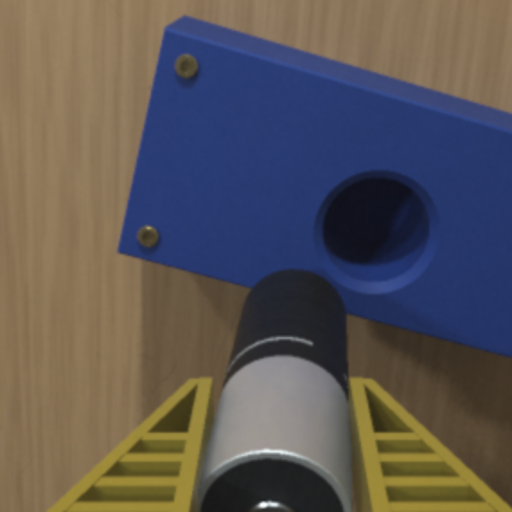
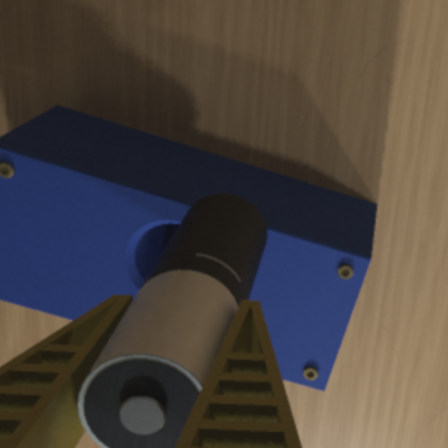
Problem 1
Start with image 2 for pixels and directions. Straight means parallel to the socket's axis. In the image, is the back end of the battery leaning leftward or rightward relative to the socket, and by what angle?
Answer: Rightward, 3°
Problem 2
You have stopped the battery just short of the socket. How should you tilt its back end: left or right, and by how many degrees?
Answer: Left, 3°
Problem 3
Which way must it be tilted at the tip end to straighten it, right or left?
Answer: right
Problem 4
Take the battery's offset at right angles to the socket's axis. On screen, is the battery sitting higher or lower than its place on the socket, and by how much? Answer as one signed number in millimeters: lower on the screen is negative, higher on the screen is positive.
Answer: +13.8 mm
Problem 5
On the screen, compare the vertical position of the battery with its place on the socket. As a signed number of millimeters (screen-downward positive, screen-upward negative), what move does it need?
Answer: +13.8 mm
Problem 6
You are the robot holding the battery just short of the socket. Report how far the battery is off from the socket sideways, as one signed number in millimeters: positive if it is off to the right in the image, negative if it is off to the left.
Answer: +17.5 mm
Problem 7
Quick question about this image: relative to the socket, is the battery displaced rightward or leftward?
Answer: It's displaced rightward.
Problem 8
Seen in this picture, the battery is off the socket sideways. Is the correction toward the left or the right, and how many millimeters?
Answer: Toward the left, 17.5 mm
